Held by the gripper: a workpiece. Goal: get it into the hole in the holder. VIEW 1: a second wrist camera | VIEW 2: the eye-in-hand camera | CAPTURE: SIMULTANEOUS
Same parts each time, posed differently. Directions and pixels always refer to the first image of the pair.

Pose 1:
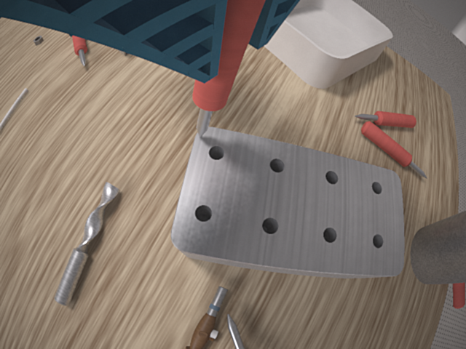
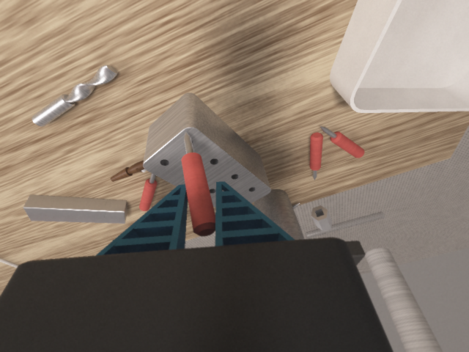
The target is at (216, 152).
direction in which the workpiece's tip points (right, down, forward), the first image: [-0.24, 0.40, 0.88]

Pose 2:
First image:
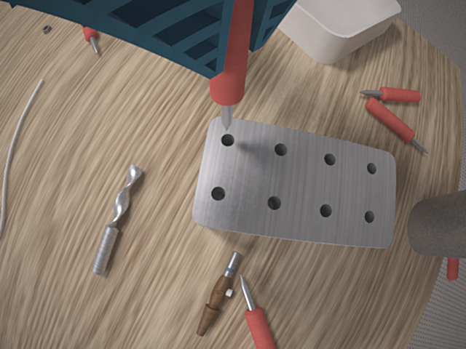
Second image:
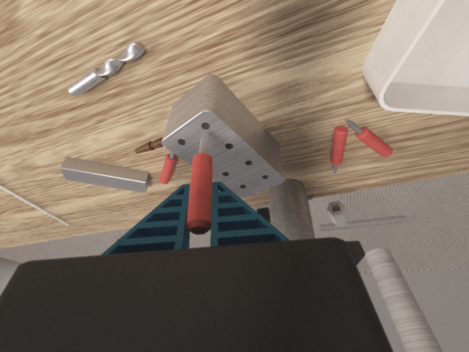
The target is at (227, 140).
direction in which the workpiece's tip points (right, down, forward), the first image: [-0.03, 0.35, 0.93]

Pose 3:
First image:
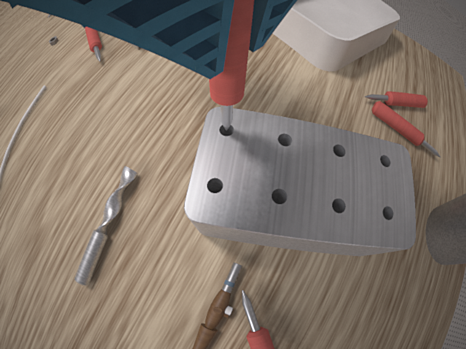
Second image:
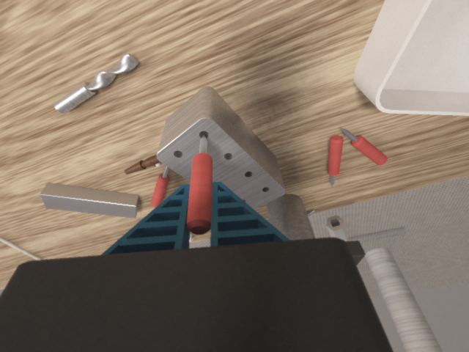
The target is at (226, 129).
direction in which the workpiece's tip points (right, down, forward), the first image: [-0.03, 0.35, 0.93]

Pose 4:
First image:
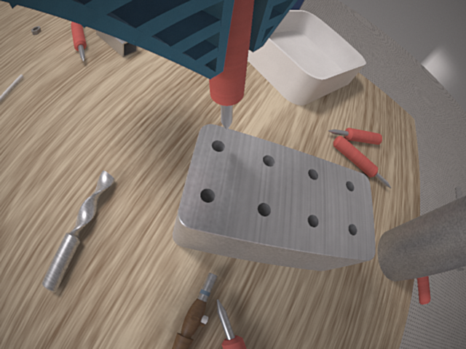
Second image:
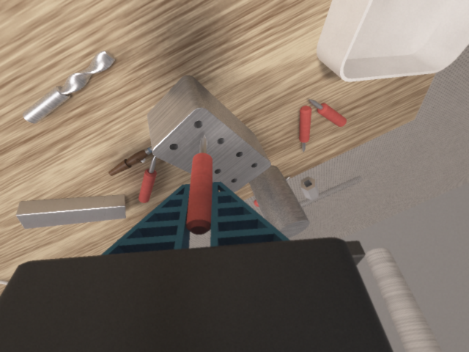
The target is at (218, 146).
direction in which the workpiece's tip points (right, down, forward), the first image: [-0.03, 0.35, 0.93]

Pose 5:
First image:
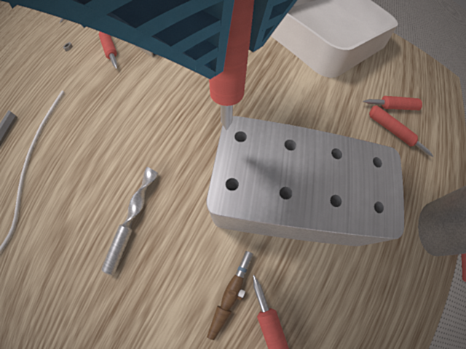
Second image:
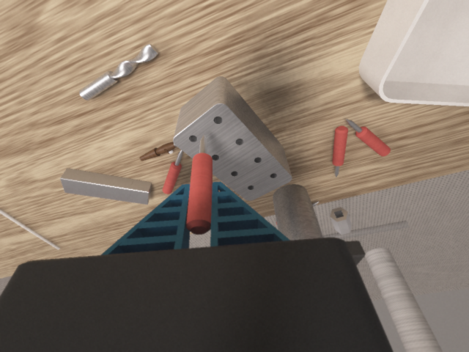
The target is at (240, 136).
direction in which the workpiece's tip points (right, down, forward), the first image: [-0.03, 0.35, 0.93]
